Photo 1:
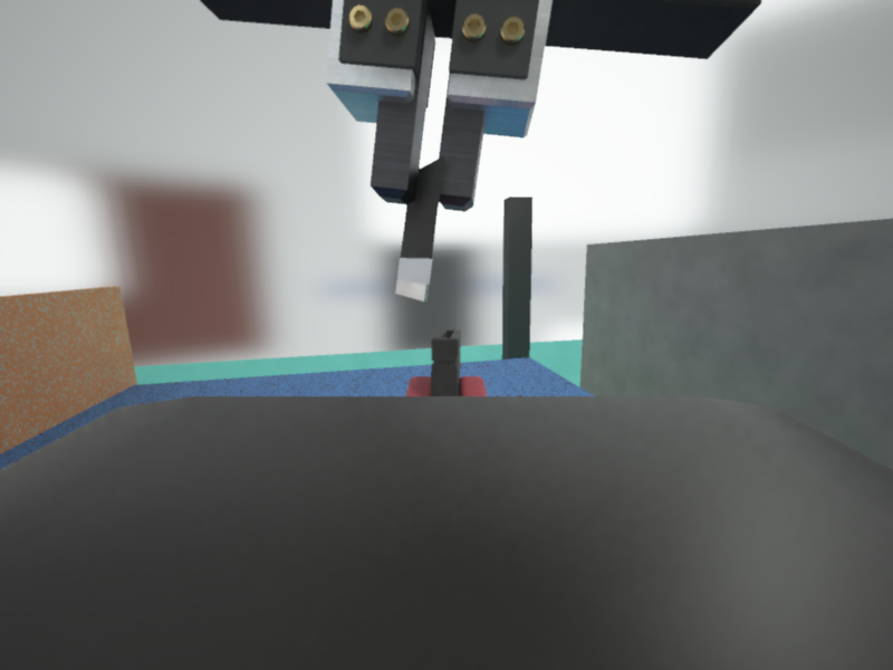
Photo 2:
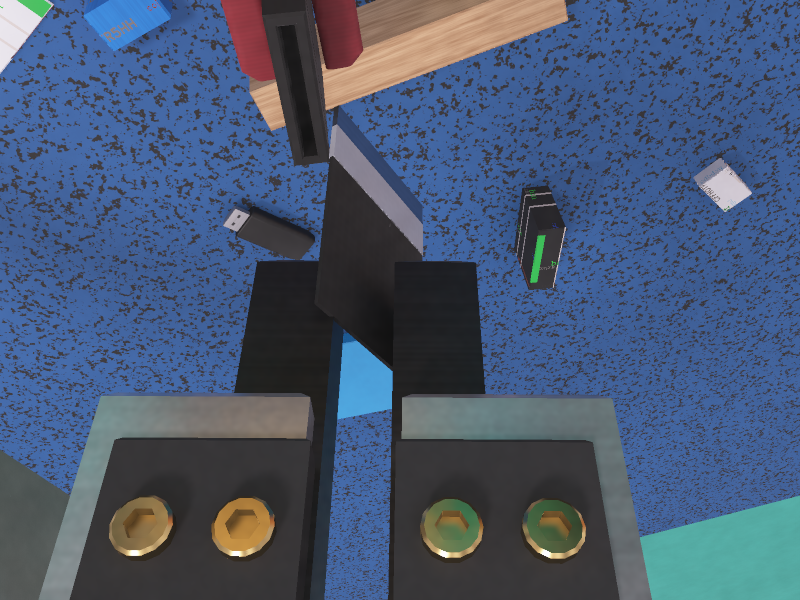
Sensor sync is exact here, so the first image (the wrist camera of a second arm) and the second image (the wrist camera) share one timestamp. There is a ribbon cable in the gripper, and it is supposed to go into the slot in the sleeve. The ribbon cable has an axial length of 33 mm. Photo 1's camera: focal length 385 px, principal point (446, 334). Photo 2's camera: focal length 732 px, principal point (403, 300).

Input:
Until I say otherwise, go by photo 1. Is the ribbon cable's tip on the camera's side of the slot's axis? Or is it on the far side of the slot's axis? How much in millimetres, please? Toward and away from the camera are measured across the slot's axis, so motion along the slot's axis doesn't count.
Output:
Far side, 6.2 mm
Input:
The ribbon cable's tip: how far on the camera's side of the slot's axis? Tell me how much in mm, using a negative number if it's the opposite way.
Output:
-6.2
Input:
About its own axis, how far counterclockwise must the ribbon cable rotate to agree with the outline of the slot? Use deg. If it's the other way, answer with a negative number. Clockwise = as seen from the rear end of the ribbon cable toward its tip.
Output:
-30
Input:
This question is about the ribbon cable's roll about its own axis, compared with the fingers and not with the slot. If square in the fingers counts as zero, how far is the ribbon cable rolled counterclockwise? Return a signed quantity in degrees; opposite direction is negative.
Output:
32
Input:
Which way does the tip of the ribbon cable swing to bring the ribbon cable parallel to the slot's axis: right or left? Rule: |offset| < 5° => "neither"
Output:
Right
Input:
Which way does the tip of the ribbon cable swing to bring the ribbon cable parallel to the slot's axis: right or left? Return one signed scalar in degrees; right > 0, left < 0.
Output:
7
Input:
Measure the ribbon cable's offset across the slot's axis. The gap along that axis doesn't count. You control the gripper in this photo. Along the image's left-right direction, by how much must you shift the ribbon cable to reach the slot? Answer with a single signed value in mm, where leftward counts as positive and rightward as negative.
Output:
-9.8 mm
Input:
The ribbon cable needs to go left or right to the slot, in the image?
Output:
Right
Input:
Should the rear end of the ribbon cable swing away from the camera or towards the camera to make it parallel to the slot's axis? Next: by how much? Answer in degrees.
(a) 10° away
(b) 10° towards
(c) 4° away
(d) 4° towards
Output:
c
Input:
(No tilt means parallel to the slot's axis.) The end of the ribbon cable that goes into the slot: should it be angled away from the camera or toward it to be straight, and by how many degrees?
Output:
Toward the camera, 4°
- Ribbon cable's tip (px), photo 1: (409, 297)
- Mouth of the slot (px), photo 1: (448, 333)
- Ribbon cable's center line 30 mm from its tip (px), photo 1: (424, 177)
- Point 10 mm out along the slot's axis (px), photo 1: (448, 292)
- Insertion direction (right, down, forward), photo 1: [-0.01, 1.00, 0.08]
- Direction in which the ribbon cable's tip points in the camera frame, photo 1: [-0.13, 0.98, 0.14]
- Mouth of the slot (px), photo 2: (299, 97)
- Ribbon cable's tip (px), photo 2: (381, 159)
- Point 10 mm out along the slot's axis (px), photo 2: (302, 145)
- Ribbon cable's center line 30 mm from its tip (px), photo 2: (374, 332)
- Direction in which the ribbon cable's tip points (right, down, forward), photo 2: [0.01, -0.78, 0.62]
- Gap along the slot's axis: 8.9 mm
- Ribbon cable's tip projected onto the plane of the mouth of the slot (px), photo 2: (375, 118)
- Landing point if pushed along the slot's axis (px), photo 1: (409, 331)
